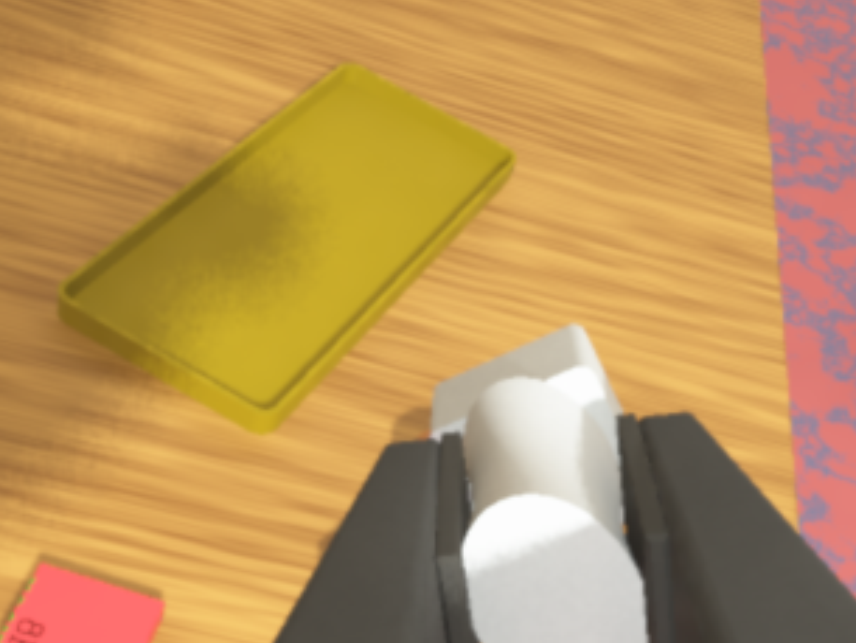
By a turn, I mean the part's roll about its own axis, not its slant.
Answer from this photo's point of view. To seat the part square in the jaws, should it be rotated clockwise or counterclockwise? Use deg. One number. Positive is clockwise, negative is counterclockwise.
19.3
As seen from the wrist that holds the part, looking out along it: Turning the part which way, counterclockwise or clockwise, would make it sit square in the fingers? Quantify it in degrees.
19.3 degrees clockwise
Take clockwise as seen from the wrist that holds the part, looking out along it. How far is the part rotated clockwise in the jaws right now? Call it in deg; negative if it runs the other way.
-19.3
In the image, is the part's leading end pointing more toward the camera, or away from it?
away
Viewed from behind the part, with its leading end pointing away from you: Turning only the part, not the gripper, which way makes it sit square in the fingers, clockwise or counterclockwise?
clockwise
